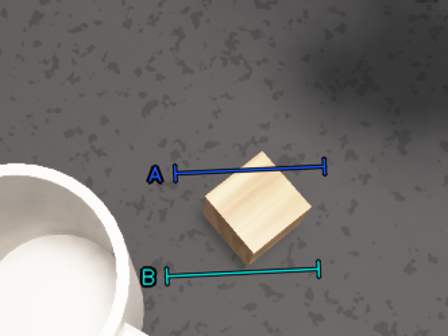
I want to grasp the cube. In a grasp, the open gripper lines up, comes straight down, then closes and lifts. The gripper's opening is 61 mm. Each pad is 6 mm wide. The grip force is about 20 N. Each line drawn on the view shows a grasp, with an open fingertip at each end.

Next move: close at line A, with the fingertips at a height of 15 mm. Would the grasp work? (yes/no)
no
